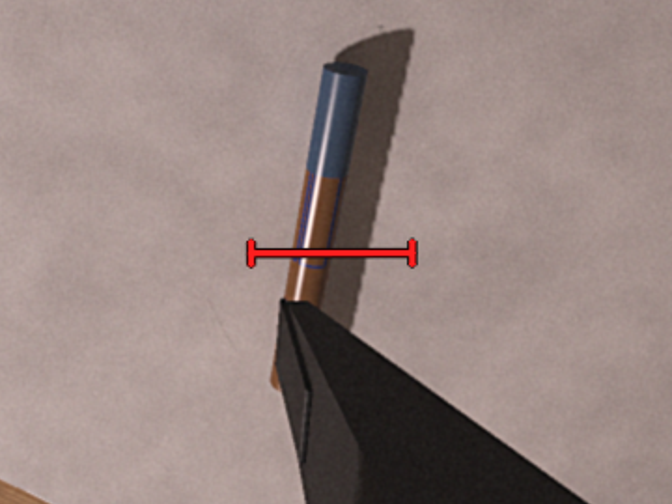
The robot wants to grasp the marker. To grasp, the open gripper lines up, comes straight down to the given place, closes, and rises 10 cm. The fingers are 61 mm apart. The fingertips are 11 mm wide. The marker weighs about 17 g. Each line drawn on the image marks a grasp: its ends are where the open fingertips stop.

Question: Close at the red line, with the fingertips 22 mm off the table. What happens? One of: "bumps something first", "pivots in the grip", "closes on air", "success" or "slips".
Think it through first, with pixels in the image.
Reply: Open fingertips: (251, 253) and (412, 252)
Way in: clear.
Between the pads: nothing. They close 6 mm short of it.
Answer: closes on air
